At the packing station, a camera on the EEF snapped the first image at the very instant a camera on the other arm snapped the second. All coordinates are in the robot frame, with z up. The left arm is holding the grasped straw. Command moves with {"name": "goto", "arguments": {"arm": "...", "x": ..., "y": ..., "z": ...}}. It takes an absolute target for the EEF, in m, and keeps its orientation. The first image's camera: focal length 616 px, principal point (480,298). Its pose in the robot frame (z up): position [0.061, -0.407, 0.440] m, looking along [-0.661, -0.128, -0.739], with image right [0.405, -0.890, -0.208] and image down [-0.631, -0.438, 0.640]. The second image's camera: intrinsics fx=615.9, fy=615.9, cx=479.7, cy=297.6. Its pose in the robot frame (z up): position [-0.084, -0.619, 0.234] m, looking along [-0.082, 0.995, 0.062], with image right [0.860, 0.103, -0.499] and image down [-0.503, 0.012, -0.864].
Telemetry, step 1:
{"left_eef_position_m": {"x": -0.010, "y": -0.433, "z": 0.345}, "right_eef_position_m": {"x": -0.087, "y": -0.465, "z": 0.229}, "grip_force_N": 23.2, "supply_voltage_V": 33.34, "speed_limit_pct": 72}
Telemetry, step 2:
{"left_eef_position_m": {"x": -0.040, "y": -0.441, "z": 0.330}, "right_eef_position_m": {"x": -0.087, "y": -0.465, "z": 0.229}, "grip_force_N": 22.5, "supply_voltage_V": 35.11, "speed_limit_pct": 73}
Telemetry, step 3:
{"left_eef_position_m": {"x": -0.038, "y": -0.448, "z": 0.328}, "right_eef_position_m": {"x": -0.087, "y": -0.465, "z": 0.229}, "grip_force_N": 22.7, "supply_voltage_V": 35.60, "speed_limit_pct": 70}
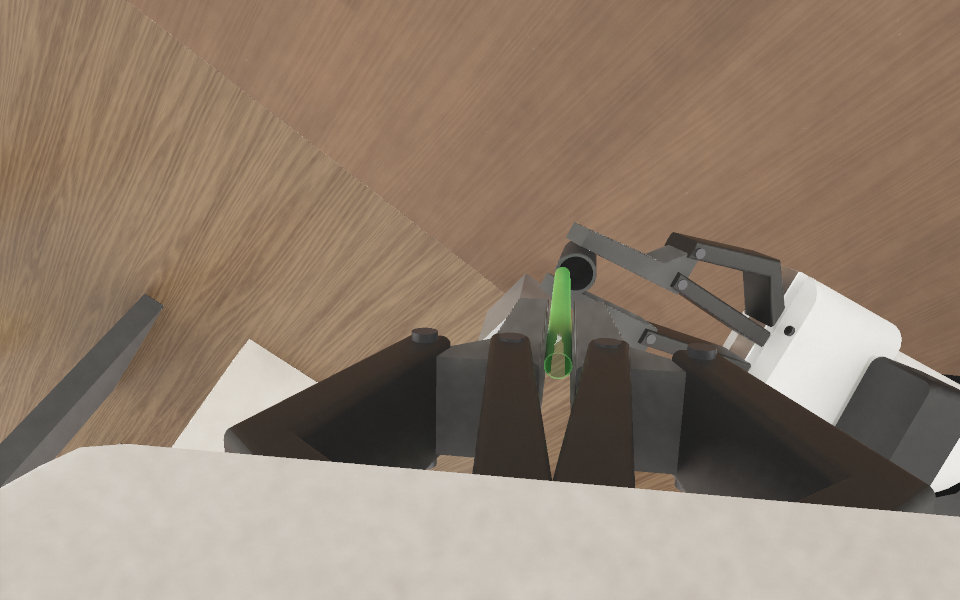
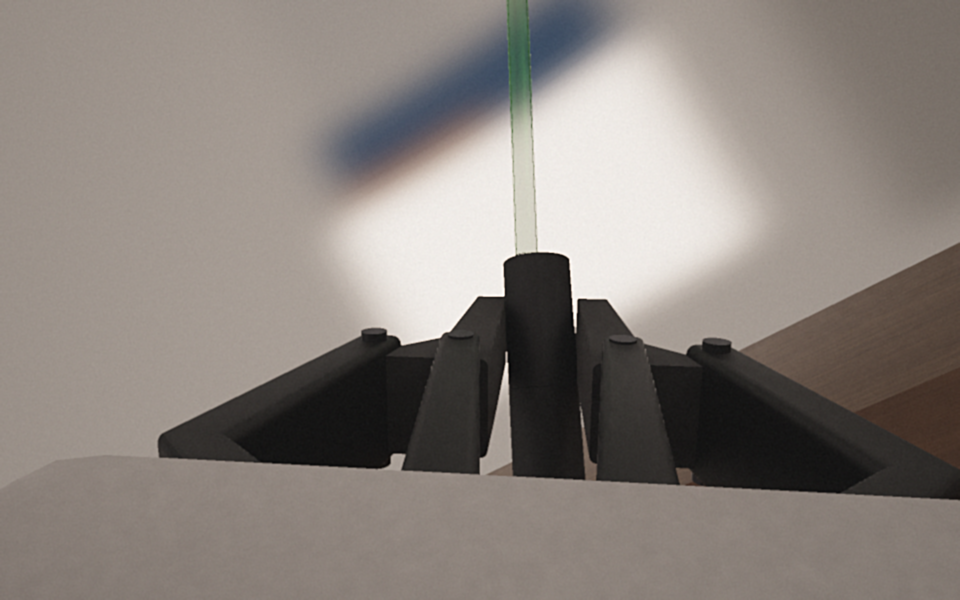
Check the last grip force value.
22.7 N

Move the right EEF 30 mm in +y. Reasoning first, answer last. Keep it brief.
Now at {"x": -0.087, "y": -0.465, "z": 0.229}
Move by {"x": 0.000, "y": 0.030, "z": 0.000}
x: -0.087 + 0.000 = -0.087
y: -0.465 + 0.030 = -0.435
z: 0.229 + 0.000 = 0.229
Final answer: {"name": "goto", "arguments": {"arm": "right", "x": -0.087, "y": -0.435, "z": 0.229}}

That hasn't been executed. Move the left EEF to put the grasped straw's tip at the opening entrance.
{"name": "goto", "arguments": {"arm": "left", "x": -0.037, "y": -0.453, "z": 0.325}}
